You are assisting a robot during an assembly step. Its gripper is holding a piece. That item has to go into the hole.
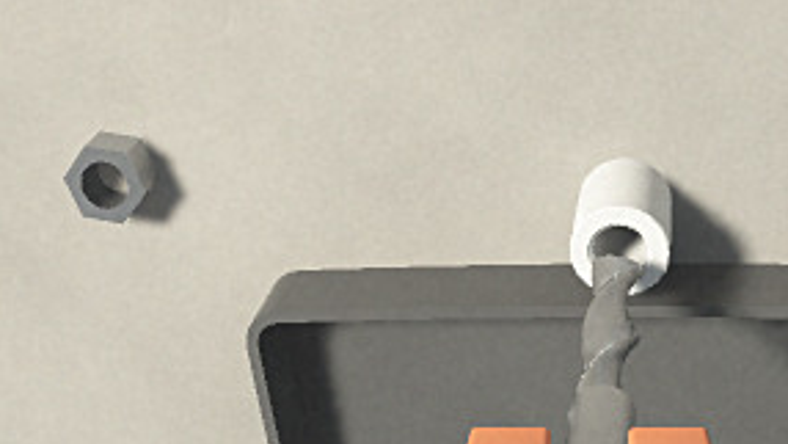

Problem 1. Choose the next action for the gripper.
It's lined up and straight, so guide it straight in.

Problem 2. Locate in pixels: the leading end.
(618, 267)

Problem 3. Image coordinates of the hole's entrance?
(619, 252)

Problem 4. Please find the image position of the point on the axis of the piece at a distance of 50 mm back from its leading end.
(601, 427)

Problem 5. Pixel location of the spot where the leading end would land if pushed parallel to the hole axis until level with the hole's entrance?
(620, 251)

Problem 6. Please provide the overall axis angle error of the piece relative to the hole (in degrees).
0°
